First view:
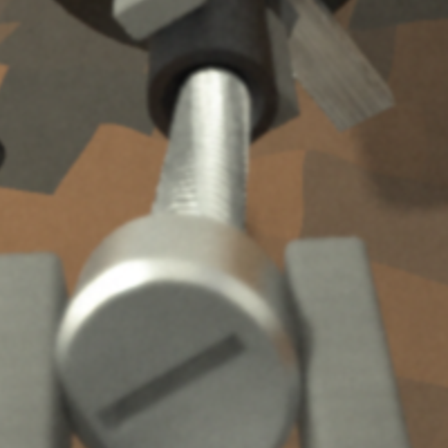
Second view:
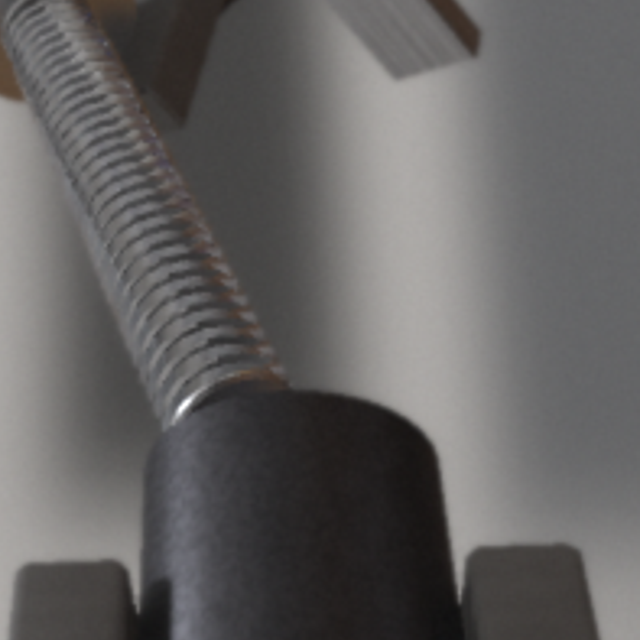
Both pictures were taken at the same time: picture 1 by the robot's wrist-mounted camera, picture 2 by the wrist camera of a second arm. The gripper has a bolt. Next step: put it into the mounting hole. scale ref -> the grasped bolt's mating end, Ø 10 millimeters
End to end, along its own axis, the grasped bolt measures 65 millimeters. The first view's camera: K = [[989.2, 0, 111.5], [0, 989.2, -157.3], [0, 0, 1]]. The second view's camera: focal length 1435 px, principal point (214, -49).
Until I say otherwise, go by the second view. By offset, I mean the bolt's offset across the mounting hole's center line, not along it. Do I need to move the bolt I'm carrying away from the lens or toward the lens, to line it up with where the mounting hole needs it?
I need to move it toward the lens.
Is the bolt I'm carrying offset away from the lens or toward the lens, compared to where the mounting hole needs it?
It's offset away from the lens.
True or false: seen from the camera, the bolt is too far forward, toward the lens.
False
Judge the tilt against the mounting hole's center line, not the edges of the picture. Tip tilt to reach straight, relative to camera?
8° away from the camera.
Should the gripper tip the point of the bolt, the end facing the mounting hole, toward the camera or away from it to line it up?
Away from it
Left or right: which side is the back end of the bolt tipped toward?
Left
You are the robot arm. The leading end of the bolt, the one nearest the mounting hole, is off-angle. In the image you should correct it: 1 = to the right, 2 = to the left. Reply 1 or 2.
2
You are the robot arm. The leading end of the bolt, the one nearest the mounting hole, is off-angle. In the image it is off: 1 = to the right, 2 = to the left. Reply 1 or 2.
1
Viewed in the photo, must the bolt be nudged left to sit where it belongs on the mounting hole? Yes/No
No
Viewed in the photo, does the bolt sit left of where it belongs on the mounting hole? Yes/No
Yes
